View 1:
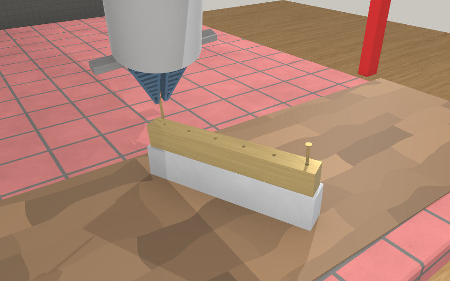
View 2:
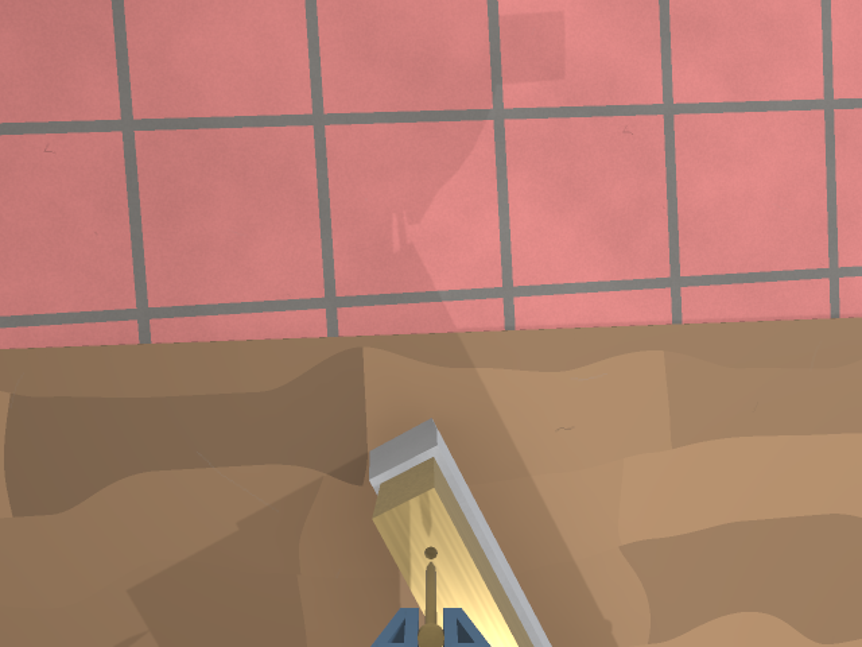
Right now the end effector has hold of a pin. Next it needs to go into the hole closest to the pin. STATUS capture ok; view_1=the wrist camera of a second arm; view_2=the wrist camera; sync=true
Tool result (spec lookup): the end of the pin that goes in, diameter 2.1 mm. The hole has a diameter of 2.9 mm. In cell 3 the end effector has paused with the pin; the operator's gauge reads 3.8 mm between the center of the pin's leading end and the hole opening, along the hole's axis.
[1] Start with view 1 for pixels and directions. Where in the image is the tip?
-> (163, 120)
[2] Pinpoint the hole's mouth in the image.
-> (164, 124)
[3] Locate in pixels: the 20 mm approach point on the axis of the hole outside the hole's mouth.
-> (160, 103)
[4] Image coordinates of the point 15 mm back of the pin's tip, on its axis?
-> (160, 104)
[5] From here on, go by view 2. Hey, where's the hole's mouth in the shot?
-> (430, 553)
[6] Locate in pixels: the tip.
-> (430, 561)
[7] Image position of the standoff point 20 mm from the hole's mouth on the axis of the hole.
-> (430, 605)
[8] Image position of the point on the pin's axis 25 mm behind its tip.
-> (430, 634)
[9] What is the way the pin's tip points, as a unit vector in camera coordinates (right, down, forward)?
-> [0.00, -0.09, 1.00]
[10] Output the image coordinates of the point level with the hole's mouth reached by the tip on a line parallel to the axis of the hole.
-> (430, 553)
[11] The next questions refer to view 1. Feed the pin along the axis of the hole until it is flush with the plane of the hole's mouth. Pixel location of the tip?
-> (164, 124)
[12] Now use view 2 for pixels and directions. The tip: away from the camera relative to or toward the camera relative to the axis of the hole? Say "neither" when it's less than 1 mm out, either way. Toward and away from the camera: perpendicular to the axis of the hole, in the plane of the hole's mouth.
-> neither
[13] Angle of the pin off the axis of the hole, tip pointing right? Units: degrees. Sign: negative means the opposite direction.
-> 0
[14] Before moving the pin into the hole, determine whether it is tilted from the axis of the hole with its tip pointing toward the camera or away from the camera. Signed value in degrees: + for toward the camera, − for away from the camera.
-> 0
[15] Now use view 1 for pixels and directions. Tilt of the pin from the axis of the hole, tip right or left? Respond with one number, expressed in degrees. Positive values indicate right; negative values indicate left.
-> 0
